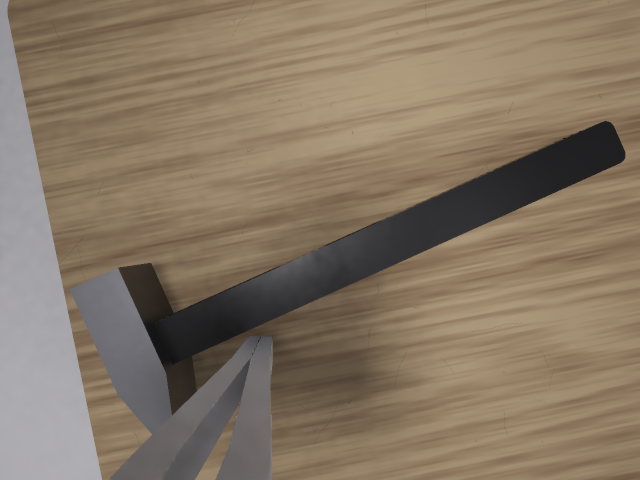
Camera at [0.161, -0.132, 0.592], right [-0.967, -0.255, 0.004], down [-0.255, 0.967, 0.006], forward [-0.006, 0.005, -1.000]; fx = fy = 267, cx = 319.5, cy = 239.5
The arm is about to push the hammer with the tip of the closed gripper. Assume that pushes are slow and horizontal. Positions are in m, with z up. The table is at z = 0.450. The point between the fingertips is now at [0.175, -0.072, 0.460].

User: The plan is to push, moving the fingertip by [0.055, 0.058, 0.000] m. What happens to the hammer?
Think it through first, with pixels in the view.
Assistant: The push goes from [261, 347] to [123, 432].
In the view, it goes mostly left.
The center of mass is at [180, 328].
The push's line passes below the center of mass.
Pushing left, below the center of mass, turns it clockwise.
Answer: It slides, and turns clockwise by about 35° (seen from above).

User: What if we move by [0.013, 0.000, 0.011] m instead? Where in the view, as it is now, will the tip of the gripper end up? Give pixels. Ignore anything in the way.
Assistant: [227, 350]
